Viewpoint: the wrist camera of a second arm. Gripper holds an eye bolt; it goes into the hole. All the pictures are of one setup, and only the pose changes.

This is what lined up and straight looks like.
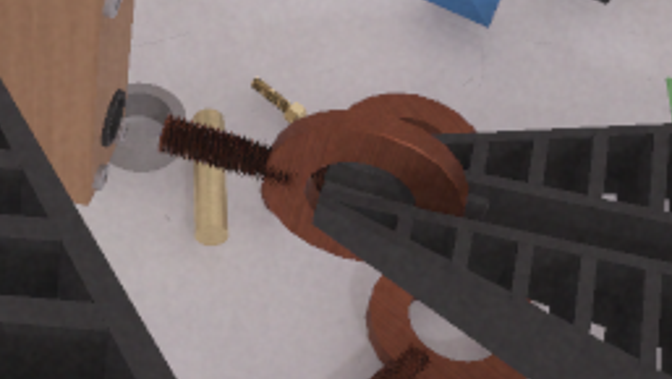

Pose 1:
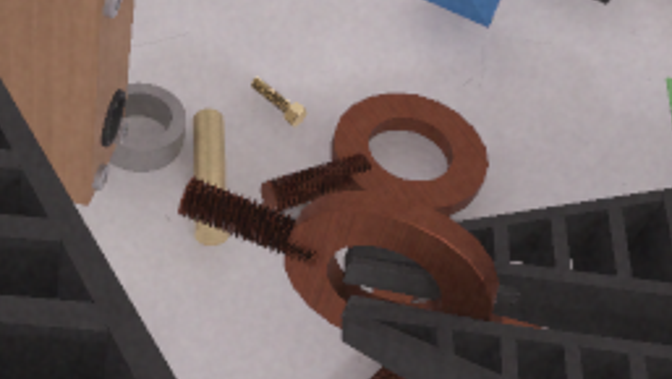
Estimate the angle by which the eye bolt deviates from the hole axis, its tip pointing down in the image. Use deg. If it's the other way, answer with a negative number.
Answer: -5
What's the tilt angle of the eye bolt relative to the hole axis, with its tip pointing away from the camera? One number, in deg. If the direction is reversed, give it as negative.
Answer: 3
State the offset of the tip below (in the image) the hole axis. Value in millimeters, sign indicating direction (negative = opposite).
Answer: 12
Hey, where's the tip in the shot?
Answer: [185, 195]

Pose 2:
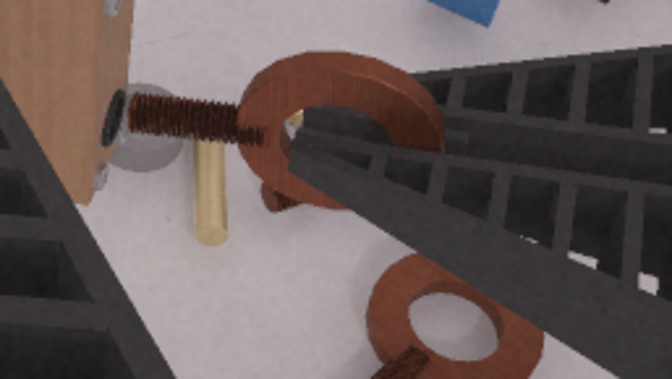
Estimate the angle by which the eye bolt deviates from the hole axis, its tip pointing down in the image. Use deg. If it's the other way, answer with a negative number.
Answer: 9
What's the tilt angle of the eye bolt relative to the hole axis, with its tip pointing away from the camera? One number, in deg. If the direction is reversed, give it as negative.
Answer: 5
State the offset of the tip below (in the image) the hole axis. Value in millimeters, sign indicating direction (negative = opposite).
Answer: -3
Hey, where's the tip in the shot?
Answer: [133, 112]

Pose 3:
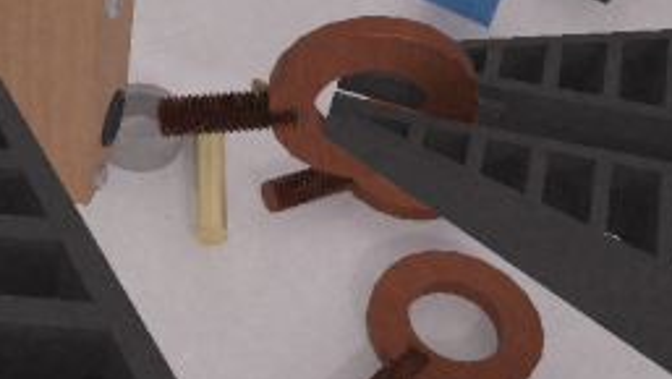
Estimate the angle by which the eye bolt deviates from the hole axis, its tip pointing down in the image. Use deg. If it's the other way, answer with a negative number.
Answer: 20
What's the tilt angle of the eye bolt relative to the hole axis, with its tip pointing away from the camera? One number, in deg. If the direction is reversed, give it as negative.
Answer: 4
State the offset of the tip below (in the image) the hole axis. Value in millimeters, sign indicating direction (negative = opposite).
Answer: -3
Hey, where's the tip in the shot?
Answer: [161, 117]

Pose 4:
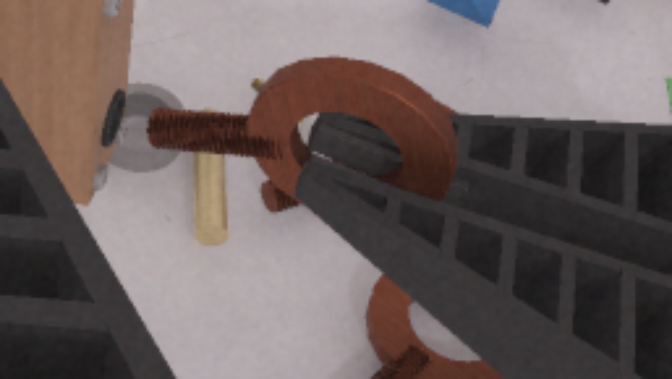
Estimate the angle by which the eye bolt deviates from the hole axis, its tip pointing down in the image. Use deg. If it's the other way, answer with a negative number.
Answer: 10
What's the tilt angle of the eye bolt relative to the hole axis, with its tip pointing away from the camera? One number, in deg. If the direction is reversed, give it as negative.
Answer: 18
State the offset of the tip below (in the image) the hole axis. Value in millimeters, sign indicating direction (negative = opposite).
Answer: -1
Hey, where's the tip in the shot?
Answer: [155, 128]

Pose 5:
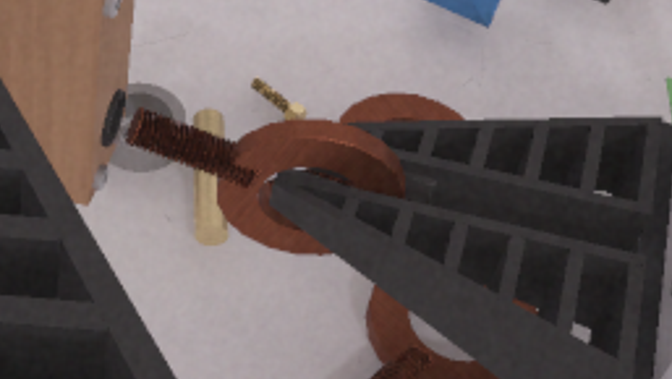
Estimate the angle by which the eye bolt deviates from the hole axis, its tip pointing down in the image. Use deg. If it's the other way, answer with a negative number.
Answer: -4
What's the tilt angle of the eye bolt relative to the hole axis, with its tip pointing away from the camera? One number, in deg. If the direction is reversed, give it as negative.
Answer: -21
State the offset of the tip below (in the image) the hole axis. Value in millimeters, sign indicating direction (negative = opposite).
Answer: 0
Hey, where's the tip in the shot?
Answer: [133, 125]

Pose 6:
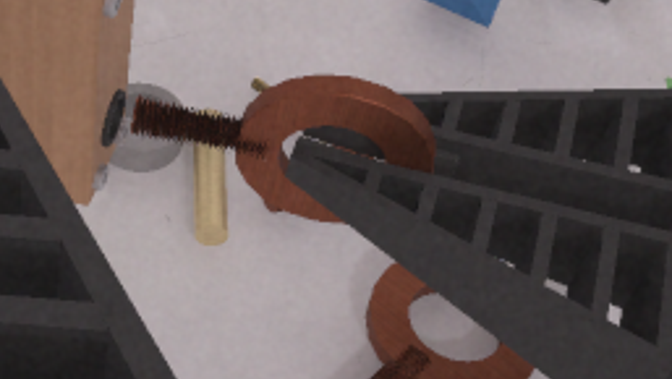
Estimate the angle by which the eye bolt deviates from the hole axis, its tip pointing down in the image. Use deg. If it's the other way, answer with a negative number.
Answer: 5
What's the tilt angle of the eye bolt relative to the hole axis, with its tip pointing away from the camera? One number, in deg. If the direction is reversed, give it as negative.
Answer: -4
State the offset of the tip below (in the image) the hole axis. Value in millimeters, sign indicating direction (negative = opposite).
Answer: -2
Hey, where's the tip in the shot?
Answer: [134, 114]

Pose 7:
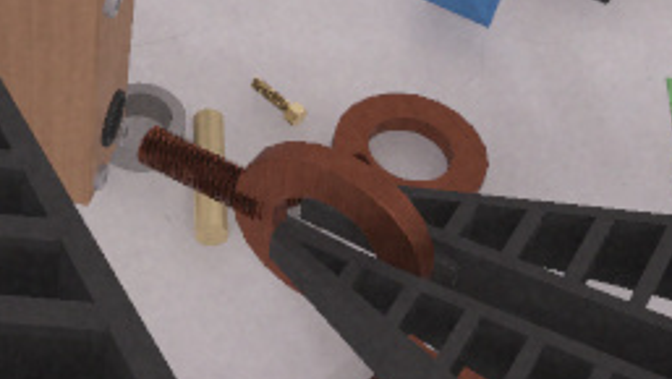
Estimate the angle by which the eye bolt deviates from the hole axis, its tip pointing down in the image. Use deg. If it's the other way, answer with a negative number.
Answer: -9
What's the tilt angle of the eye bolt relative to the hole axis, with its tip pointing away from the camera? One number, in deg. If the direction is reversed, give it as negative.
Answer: 15
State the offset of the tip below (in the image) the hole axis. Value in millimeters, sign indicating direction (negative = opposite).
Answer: 3
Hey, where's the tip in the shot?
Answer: [148, 144]
